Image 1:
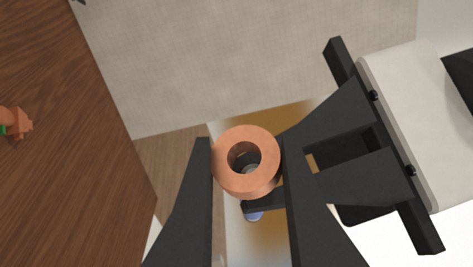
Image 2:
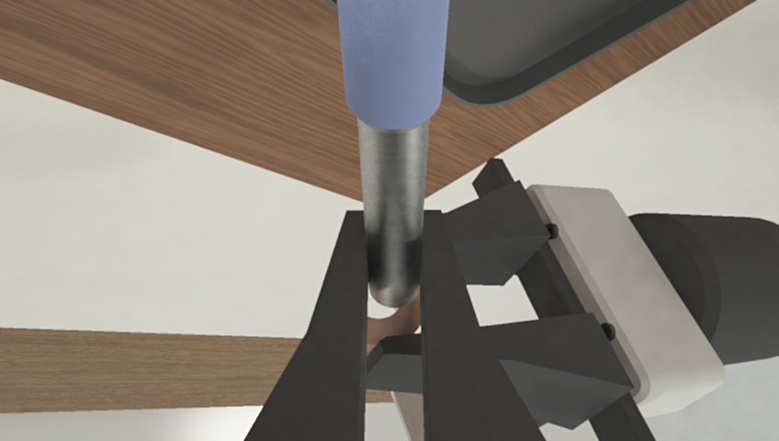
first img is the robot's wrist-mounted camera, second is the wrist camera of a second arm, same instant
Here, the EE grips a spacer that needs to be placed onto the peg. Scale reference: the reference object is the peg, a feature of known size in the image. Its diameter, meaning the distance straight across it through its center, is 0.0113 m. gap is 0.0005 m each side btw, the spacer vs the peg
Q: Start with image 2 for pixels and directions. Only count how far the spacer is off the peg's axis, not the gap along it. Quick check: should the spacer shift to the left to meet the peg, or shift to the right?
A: It should shift to the right.
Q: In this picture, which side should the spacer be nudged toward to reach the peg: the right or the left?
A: It should be nudged toward the right.
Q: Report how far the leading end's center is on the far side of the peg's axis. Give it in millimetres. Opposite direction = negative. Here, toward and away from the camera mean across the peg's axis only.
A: 1
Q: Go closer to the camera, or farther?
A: Closer.
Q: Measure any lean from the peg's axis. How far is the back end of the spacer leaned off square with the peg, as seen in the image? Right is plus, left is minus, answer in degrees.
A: -11°
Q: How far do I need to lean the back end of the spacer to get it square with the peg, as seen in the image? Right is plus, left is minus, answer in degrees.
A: 11°
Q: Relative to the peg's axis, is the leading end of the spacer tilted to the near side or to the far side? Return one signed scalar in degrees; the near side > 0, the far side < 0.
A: 7
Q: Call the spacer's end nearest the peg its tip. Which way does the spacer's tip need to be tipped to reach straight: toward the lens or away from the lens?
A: Away from the lens, by 7°.
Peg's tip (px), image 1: (254, 177)
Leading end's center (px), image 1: (249, 166)
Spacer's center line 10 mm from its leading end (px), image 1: (244, 157)
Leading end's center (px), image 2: (377, 293)
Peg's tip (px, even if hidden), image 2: (393, 289)
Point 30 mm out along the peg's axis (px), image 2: (394, 344)
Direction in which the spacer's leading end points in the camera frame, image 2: [0.18, -0.47, -0.86]
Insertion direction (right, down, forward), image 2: [-0.01, -0.57, -0.82]
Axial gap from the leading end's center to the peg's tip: 3 mm
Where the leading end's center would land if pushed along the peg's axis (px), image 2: (376, 287)
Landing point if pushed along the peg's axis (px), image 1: (249, 168)
